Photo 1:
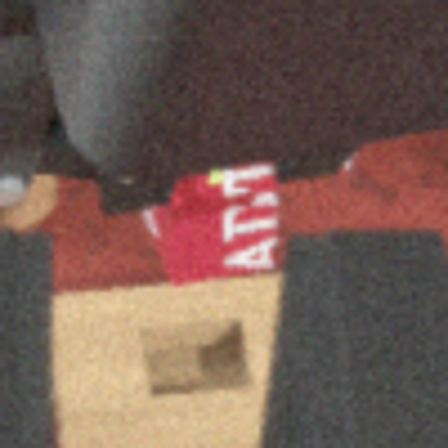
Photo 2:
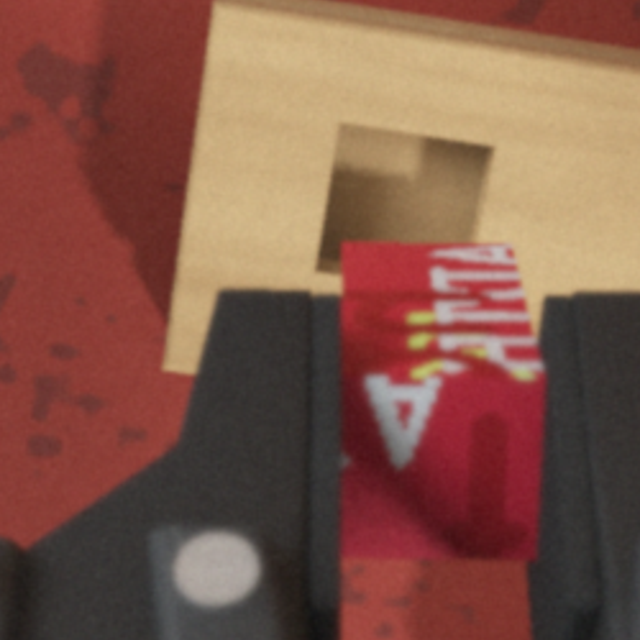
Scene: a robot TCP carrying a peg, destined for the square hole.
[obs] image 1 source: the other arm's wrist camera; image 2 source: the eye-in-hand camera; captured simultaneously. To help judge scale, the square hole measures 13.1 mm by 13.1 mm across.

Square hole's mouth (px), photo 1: (196, 356)
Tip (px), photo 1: (208, 243)
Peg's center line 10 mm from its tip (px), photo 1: (208, 180)
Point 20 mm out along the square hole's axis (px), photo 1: (194, 235)
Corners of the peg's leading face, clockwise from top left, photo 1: (145, 220), (243, 201), (273, 267), (172, 287)
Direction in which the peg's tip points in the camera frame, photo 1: [0.06, 0.72, 0.69]
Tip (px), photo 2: (424, 322)
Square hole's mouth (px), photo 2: (404, 209)
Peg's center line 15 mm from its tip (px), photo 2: (432, 400)
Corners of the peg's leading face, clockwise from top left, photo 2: (342, 242), (511, 243), (504, 400), (340, 398)
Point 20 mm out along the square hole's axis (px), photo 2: (413, 280)
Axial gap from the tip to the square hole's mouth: 20.8 mm
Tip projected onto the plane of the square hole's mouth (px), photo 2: (414, 244)
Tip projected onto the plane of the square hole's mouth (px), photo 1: (210, 370)

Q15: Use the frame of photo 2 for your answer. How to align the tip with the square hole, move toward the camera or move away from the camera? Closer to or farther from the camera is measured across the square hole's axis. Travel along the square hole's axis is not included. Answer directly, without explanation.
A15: Toward

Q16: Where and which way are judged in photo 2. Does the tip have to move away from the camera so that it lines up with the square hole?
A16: No

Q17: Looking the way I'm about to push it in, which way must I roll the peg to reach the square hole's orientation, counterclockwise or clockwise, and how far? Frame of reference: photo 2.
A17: Clockwise, 9°.

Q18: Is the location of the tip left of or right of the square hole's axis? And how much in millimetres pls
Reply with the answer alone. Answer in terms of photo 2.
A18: 0.5 mm right

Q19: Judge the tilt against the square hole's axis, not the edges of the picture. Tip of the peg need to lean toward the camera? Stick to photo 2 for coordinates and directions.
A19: No

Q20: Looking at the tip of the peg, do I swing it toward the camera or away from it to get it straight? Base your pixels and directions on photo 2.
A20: Away

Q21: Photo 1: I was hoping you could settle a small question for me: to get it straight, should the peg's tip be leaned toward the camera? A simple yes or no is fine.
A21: Yes
